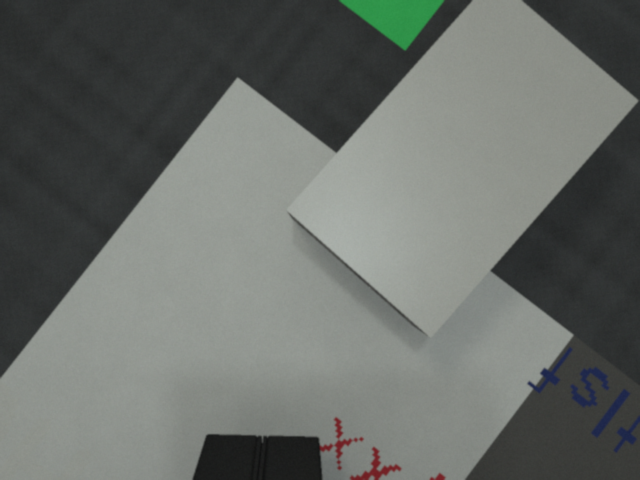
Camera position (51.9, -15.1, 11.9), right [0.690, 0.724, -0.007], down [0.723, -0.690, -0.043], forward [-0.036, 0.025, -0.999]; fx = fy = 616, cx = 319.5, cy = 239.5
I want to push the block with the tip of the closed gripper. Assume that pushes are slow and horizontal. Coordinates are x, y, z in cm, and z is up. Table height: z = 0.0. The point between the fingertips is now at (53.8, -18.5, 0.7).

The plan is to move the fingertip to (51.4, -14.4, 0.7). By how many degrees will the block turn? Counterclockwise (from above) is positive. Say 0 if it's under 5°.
-17

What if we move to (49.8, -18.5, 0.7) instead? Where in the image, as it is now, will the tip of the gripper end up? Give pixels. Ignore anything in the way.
(112, 308)

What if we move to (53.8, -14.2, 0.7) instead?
(433, 308)
